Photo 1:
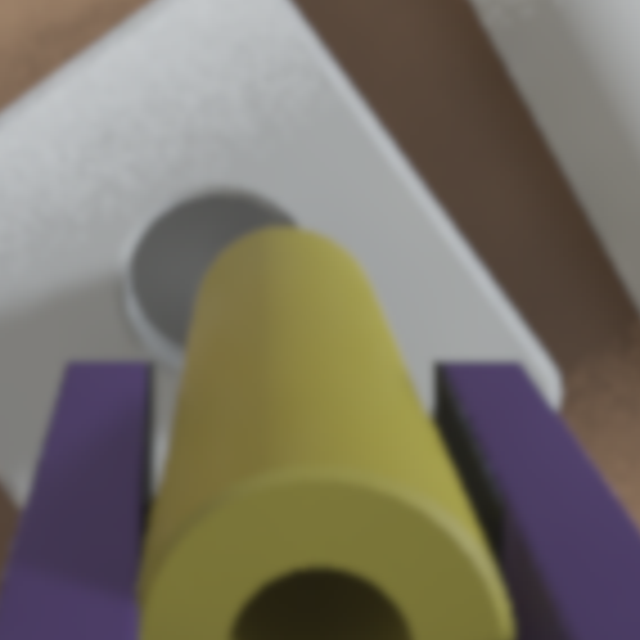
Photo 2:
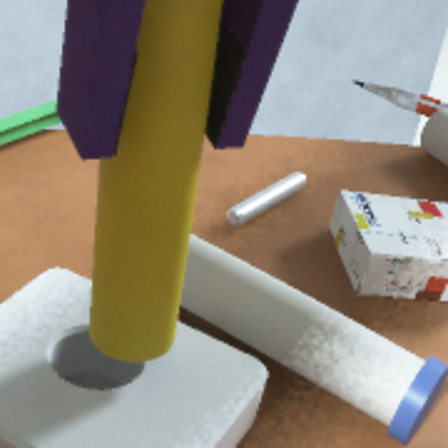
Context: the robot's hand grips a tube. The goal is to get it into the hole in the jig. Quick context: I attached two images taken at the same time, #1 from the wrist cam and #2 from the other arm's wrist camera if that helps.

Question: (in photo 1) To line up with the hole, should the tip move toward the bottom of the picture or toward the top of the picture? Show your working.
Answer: Tip at [286, 316], hole at [217, 287]
Gap along the axis ≈ 8.8 mm
Pushed straight in, it lands at [281, 305]
Its miss has a component of 18.5 px toward the bottom of the picture
Scale that way ≈ 7.42 px/mm
Offset = 18.5 / 7.42 = 2.5 mm
So: up
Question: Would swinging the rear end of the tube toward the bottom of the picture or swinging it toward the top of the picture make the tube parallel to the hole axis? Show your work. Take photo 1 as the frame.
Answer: Tip at [286, 316]
50 mm back along its center line: [296, 420]
If it were straight, that would be at [326, 406]
The difference has a component of 14.4 px toward the bottom of the picture
At about 10.35 px/mm, that's 14.4 / 10.35 = 1.4 mm
Its rear end leans asin(1.4 / 50) = 2° that way, so its tip points toward the top of the picture
So: up
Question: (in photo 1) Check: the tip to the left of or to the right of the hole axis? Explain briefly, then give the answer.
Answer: Tip at [286, 316], hole at [217, 287]
Gap along the axis ≈ 8.8 mm
Pushed straight in, it lands at [281, 305]
Its miss has a component of 64.3 px to the right
Scale that way ≈ 7.48 px/mm
Offset = 64.3 / 7.48 = 8.6 mm
So: right
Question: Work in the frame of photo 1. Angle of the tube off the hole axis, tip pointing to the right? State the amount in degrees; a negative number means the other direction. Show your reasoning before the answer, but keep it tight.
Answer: Tip at [286, 316]
50 mm back along its center line: [296, 420]
If it were straight, that would be at [326, 406]
The difference has a component of 29.0 px to the left
At about 10.5 px/mm, that's 29.0 / 10.5 = 2.8 mm
Its rear end leans asin(2.8 / 50) = 3° that way, so its tip points to the right
So: 3
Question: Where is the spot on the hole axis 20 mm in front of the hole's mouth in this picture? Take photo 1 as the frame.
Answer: [222, 312]
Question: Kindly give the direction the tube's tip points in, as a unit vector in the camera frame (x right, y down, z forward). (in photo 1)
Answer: [0.06, -0.10, 0.99]
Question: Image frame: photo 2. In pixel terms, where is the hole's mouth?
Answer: [96, 355]
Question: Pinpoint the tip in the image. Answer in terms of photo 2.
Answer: [132, 332]
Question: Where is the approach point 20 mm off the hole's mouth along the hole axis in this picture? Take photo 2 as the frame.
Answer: [103, 298]
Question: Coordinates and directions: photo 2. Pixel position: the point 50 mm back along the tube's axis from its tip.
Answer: [148, 173]
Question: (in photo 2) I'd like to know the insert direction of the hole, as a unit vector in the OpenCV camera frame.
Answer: [-0.09, 0.74, 0.67]
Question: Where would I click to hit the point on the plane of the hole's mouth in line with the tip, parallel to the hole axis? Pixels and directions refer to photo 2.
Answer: [128, 356]
